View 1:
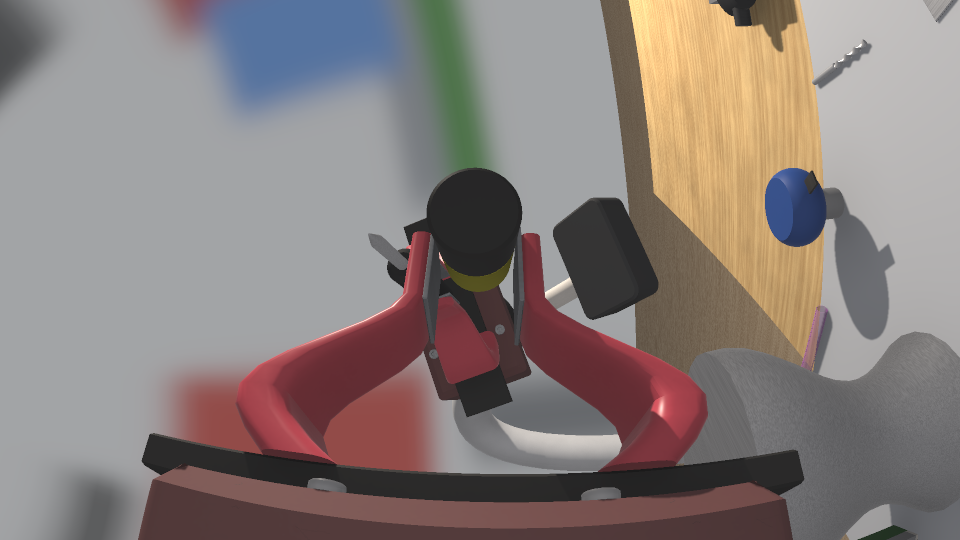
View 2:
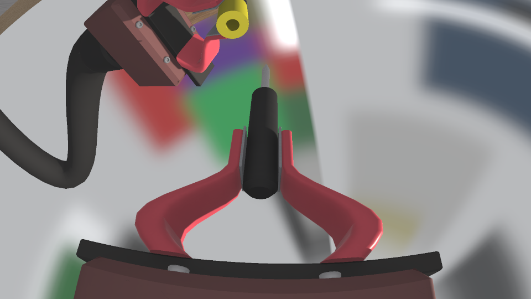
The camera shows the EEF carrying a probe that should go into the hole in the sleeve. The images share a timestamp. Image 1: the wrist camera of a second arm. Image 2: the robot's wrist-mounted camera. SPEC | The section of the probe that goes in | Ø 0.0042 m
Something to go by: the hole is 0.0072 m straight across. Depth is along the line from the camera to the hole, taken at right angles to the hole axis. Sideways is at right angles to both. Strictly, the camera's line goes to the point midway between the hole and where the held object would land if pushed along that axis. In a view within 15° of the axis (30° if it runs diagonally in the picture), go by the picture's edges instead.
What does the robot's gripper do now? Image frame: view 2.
Swing the probe's tail end 6.7 deg right and 6.4 deg farther from the camera, pivoting on its tip. Shift the probe 16.2 mm left and 26.4 mm closer to the camera. Then slide it straight in.
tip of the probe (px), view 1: x=369, y=234
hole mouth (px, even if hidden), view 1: x=478, y=259
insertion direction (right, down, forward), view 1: [-0.01, -0.19, -0.98]
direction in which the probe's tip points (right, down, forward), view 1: [-0.15, -0.26, -0.95]
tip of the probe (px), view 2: x=266, y=64
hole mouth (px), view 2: x=232, y=25
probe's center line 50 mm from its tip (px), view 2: x=263, y=123
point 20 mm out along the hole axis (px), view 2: x=232, y=44
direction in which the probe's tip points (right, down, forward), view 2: [0.03, -0.75, 0.66]
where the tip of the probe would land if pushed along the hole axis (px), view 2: x=265, y=61
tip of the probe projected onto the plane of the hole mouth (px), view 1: x=366, y=231

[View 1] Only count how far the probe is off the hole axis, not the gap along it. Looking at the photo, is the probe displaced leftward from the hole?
Yes

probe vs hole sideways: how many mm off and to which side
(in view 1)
21.8 mm, left

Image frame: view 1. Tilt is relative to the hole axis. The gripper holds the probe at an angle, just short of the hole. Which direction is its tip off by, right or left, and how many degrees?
Left, 4.6 degrees

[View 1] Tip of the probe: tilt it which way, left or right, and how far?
4.6° to the right
